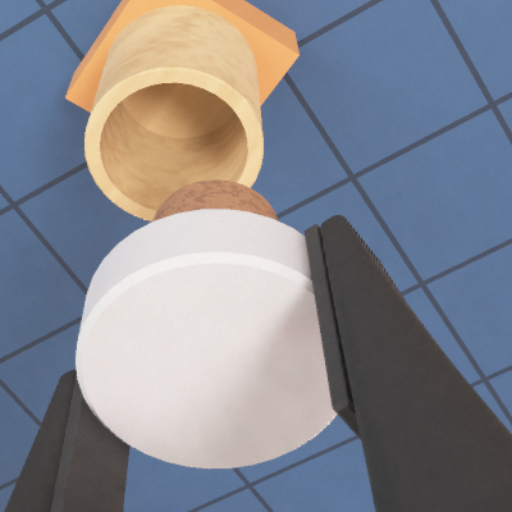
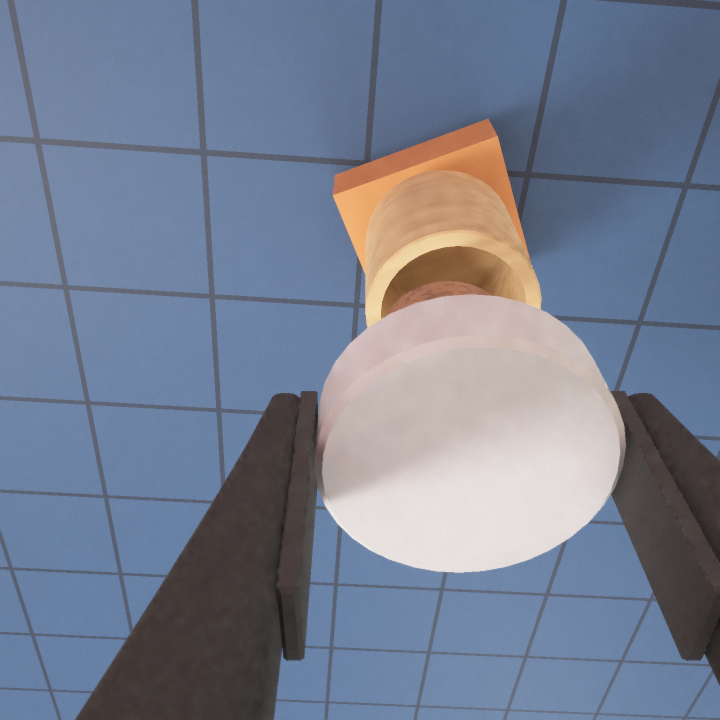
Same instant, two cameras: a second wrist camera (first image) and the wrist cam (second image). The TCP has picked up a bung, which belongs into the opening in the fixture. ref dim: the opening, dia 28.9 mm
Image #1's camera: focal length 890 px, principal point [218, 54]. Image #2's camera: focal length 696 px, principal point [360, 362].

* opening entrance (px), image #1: [173, 149]
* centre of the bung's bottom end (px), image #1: [215, 234]
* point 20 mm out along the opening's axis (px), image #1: [168, 206]
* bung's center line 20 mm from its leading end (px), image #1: [216, 313]
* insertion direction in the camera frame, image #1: [0.00, -0.39, 0.92]
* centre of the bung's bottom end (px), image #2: [444, 341]
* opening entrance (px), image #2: [453, 312]
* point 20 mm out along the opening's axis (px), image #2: [465, 369]
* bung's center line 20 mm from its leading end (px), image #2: [458, 414]
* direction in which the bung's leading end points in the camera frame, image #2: [0.00, -0.54, 0.84]
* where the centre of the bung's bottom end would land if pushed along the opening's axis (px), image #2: [433, 277]
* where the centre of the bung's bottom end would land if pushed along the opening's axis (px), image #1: [216, 166]
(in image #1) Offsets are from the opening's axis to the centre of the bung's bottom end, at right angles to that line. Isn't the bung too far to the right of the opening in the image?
Yes
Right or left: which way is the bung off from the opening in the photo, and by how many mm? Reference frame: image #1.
Right, 8.4 mm
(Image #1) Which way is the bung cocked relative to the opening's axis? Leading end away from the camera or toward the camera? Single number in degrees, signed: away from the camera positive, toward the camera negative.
-1
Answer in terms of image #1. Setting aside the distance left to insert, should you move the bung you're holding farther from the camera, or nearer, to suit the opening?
Nearer
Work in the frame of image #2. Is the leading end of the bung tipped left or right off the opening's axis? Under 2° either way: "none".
none
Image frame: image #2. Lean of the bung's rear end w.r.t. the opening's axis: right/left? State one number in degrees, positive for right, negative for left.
+1
